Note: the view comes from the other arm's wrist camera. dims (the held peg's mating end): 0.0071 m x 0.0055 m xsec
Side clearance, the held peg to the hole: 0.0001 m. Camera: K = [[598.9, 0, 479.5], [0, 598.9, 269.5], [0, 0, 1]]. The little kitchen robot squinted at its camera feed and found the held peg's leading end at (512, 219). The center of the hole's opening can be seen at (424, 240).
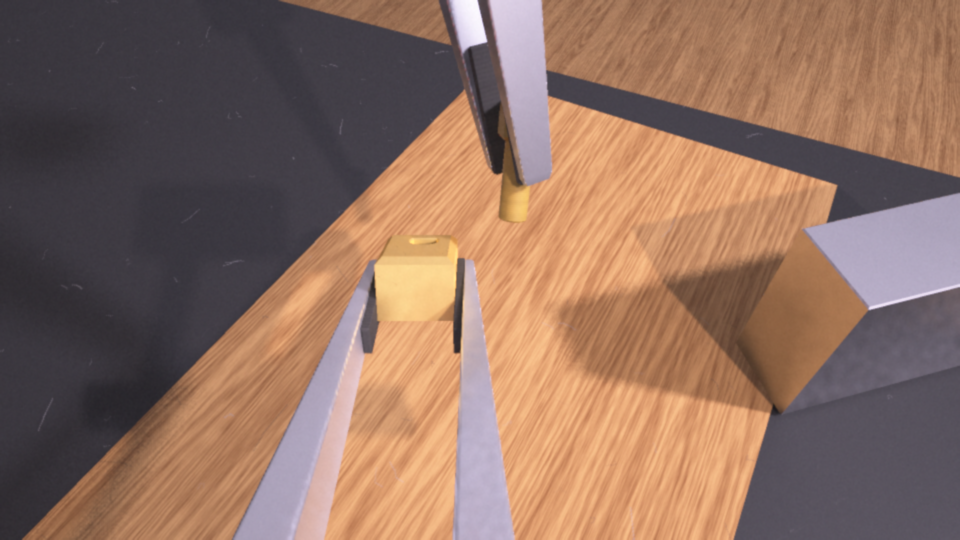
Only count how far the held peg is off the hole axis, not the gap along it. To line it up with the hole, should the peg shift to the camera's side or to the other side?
the other side

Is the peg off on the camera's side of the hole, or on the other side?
the camera's side

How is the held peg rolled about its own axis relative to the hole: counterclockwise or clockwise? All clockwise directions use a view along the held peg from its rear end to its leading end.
counterclockwise

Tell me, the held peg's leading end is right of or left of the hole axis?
right

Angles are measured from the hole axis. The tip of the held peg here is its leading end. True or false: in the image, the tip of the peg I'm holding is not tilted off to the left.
False

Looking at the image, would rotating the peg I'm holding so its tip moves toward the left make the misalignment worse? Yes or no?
Yes

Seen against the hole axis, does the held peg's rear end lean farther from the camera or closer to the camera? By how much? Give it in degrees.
0 degrees

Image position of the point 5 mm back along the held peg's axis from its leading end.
(514, 199)

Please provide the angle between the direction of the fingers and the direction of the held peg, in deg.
18 degrees

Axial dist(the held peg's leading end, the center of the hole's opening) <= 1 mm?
no

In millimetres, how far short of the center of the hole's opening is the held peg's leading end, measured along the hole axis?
6.8 mm

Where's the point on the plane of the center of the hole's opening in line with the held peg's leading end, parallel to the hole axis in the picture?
(511, 246)

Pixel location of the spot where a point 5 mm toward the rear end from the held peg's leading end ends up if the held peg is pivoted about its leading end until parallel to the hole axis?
(512, 199)
